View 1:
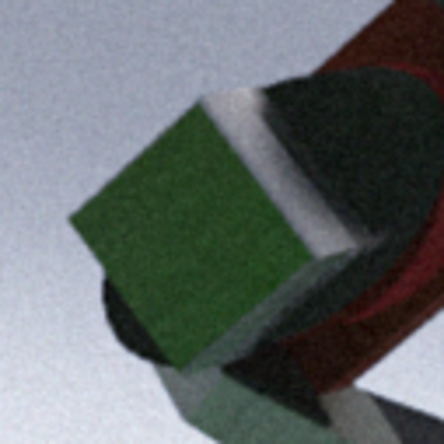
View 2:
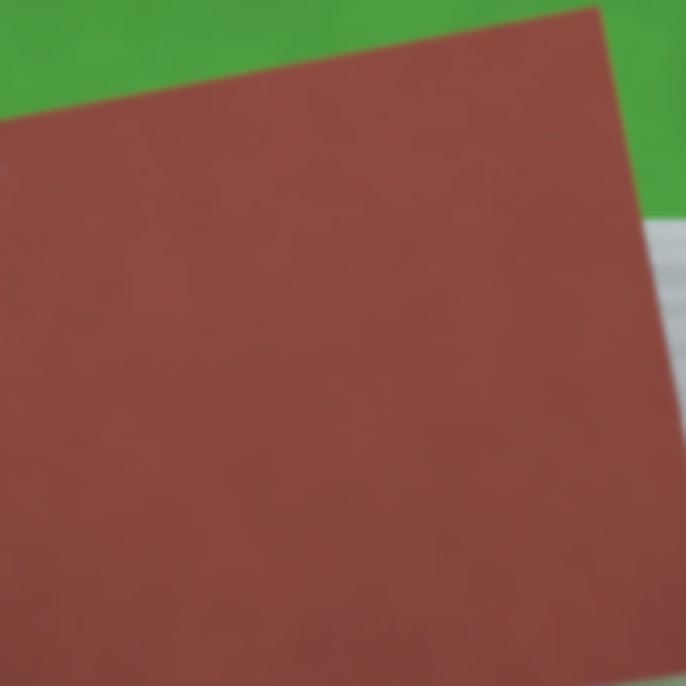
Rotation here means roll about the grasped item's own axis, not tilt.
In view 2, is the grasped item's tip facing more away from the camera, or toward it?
Away
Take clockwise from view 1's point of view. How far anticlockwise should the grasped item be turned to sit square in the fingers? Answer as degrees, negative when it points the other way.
10
